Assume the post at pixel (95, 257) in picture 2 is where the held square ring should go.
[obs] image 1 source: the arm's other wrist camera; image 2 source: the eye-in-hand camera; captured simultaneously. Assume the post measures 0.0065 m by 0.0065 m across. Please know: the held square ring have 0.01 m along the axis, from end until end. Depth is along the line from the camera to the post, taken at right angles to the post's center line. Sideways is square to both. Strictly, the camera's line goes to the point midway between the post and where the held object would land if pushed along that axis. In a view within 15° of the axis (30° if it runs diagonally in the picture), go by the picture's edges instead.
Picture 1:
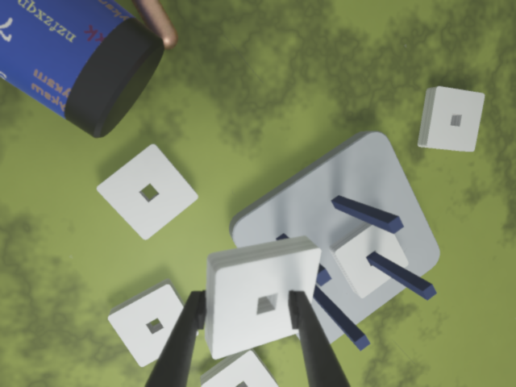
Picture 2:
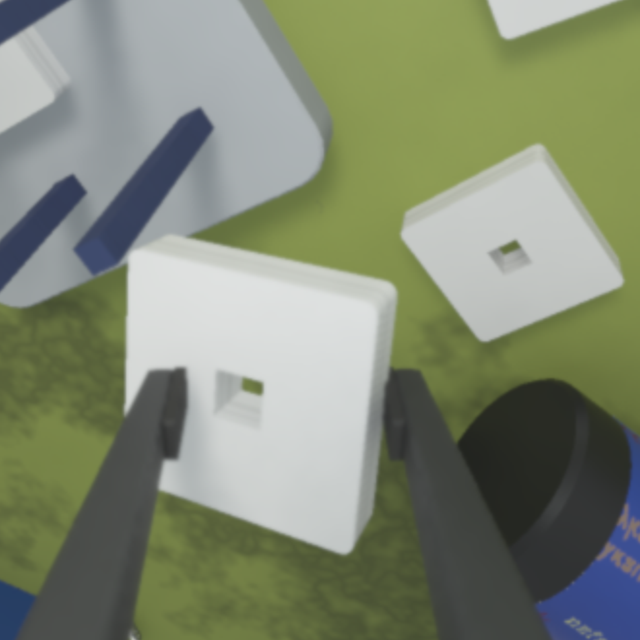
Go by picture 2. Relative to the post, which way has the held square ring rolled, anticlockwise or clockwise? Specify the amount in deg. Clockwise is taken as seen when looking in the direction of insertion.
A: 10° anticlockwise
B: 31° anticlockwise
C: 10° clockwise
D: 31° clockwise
D

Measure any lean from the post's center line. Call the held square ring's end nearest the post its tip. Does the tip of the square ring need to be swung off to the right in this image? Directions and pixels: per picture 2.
No.

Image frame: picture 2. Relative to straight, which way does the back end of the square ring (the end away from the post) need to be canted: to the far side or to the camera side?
Far side

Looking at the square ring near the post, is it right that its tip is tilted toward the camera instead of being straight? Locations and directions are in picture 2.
No
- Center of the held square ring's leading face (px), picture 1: (256,287)
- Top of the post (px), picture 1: (323,277)
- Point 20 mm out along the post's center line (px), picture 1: (344,296)
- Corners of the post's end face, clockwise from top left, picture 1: (314,276), (325,268), (332,278), (320,286)
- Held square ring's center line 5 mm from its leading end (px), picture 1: (261,295)
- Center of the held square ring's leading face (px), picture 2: (265,374)
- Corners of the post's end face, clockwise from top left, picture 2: (72,249), (97,237), (118,264), (93,276)
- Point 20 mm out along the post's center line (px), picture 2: (45,323)
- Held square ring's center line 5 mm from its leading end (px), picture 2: (251,386)
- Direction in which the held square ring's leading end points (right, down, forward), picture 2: [0.41, -0.21, 0.89]
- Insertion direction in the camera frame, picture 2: [0.22, -0.49, 0.84]
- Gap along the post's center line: 17.0 mm
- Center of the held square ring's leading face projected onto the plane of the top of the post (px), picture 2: (287,311)
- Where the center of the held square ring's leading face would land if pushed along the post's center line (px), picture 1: (246,271)

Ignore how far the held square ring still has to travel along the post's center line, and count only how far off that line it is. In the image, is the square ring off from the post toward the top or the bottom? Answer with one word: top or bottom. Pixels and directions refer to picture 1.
top

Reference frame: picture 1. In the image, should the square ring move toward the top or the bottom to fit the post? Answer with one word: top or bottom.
bottom
